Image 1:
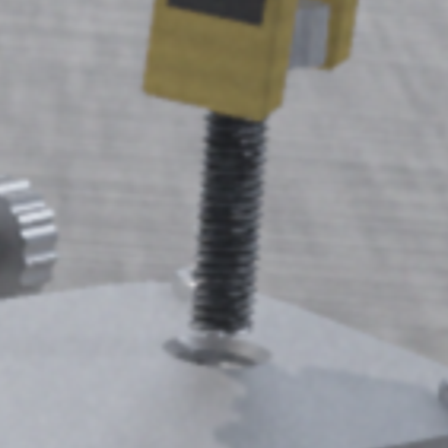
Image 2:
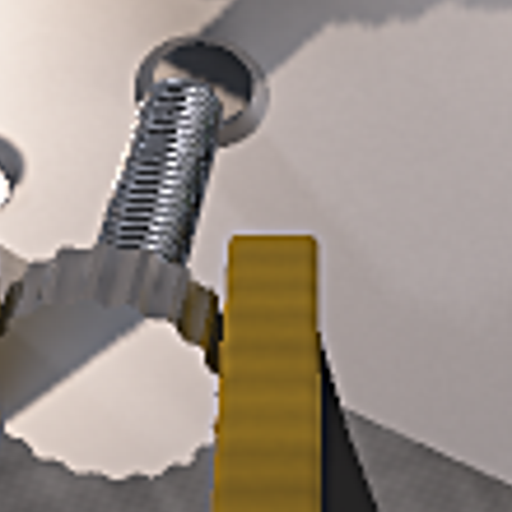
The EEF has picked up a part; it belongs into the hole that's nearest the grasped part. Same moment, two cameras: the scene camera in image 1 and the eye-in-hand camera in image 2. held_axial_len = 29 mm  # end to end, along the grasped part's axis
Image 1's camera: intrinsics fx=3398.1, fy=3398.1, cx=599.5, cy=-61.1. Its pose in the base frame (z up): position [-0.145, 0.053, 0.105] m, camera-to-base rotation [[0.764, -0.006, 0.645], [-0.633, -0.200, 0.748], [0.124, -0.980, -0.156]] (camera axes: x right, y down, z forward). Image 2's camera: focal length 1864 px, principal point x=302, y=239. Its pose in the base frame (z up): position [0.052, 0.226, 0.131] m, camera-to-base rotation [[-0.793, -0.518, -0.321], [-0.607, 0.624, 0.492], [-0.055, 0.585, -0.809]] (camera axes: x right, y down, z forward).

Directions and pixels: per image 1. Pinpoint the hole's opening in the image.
x=217, y=351
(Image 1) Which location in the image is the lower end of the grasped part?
x=220, y=329
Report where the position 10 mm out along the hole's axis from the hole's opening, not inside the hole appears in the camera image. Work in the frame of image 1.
x=229, y=240
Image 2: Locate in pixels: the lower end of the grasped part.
x=183, y=109
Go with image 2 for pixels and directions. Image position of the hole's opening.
x=201, y=93
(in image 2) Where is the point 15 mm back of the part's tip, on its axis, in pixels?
x=145, y=241
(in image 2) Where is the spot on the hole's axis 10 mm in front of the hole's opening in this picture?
x=186, y=171
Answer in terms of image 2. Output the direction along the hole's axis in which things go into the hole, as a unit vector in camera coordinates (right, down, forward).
[0.05, -0.59, 0.81]
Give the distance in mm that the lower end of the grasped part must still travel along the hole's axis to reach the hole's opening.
1.7 mm
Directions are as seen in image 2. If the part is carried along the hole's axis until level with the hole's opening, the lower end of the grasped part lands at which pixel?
x=185, y=96
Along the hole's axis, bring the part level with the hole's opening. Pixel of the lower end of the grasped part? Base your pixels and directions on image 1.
x=218, y=347
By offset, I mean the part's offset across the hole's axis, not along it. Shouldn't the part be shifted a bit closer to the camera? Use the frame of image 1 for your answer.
Yes
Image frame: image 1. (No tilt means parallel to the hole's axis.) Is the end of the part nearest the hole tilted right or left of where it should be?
right
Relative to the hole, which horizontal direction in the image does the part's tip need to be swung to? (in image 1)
Left
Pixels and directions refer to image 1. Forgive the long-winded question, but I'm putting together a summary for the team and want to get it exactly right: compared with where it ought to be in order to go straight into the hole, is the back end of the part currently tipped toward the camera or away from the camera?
Away
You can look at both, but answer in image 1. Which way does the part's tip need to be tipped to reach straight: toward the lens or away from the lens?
Away from the lens, by 4°.
